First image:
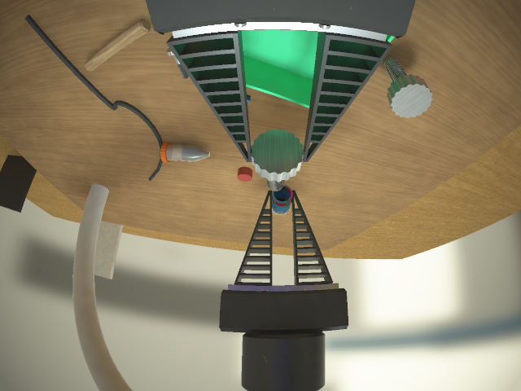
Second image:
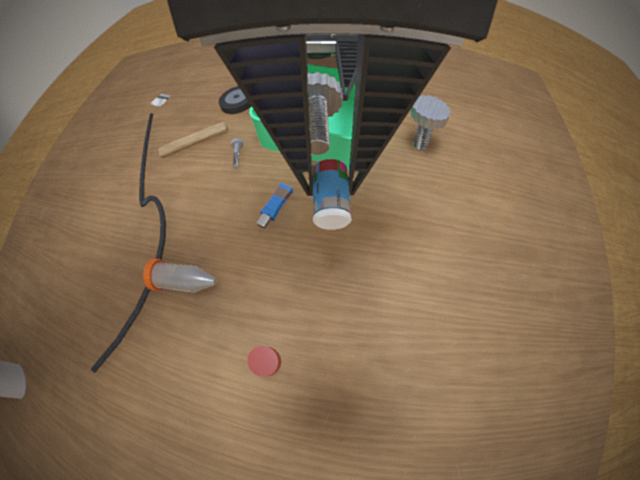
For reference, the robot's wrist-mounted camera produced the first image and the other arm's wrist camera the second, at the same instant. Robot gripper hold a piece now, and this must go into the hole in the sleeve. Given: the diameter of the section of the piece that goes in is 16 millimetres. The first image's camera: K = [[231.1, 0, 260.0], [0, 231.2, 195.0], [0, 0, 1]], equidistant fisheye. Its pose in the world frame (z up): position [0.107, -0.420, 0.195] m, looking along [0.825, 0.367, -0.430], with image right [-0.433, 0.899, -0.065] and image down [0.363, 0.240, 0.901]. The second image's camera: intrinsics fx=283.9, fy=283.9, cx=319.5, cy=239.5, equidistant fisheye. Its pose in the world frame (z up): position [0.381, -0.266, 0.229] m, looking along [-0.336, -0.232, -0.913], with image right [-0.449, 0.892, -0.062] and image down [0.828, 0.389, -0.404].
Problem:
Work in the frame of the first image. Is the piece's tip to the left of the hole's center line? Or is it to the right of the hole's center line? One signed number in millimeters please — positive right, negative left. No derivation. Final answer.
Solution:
-7.4

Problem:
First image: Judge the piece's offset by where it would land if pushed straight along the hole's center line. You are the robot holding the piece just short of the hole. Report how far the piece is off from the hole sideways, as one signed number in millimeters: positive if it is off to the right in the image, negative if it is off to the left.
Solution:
-7.4 mm

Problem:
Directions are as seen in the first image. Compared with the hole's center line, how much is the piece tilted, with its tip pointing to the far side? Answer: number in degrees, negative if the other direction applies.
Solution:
+2

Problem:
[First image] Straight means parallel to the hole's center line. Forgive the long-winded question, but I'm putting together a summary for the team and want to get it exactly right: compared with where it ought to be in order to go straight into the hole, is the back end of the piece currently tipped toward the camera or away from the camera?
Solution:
Toward

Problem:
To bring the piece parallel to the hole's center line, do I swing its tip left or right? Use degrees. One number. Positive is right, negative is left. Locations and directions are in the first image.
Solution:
0

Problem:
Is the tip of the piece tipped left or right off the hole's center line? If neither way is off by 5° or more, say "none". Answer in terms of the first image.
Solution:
none

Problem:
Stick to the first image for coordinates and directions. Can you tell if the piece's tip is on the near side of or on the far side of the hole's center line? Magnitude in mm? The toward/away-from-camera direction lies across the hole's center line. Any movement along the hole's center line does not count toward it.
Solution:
Far side, 1.2 mm
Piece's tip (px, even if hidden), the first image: (275, 183)
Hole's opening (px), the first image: (282, 193)
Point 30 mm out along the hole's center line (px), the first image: (284, 179)
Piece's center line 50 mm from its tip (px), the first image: (277, 155)
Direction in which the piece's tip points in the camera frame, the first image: [0.03, 0.37, 0.93]
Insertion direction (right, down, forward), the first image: [0.04, 0.41, 0.91]
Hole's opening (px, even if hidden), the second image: (330, 168)
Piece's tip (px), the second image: (317, 148)
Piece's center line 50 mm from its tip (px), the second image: (316, 97)
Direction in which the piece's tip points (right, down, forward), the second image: [0.02, 0.94, -0.34]
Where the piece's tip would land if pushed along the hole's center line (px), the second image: (318, 171)
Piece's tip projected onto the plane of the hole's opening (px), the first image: (275, 191)

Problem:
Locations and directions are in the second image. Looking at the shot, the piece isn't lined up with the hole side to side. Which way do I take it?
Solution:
Right
